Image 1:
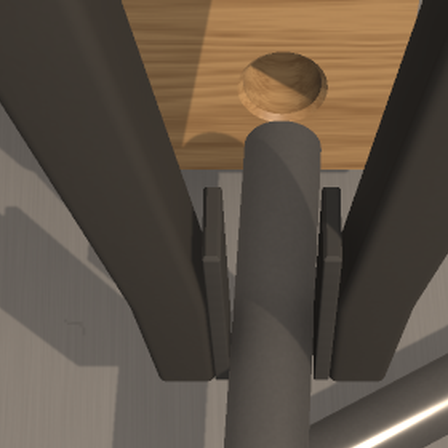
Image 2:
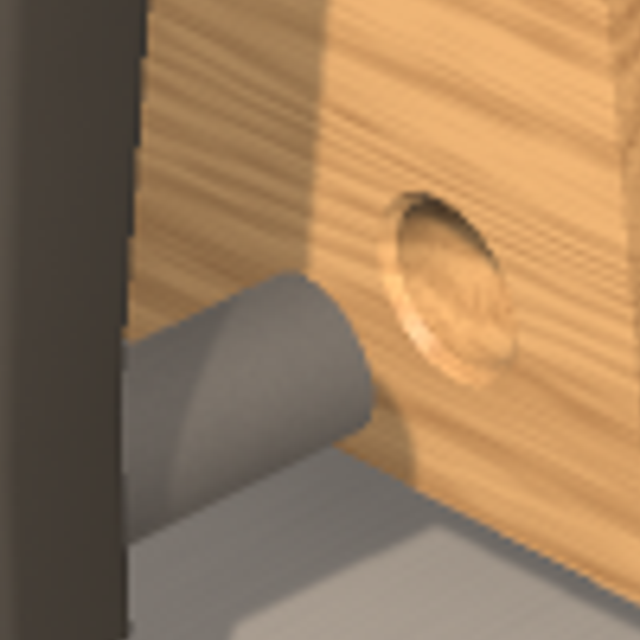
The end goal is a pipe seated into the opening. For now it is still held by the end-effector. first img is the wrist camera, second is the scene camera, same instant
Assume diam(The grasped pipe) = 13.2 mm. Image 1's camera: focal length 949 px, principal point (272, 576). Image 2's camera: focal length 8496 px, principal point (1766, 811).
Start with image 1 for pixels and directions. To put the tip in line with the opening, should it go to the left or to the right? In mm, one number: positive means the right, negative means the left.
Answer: 0.0
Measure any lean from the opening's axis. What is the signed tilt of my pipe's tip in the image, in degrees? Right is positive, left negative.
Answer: 3°
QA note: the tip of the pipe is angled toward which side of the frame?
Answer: Right
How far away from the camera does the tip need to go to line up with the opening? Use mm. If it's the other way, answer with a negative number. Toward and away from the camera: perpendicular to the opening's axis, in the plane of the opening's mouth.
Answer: 0.0
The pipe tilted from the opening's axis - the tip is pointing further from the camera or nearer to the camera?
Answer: nearer
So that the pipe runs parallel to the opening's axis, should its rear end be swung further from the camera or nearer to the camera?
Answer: nearer
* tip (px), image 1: (282, 148)
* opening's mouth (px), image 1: (282, 88)
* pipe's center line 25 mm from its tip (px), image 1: (275, 277)
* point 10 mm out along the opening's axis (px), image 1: (282, 135)
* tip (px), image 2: (318, 353)
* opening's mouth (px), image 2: (447, 289)
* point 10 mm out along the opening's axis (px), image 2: (345, 339)
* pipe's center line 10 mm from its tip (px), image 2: (209, 405)
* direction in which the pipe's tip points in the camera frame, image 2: [0.70, -0.42, 0.58]
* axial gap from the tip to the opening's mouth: 12.6 mm
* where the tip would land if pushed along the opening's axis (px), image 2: (447, 289)
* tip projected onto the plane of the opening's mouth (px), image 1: (282, 89)
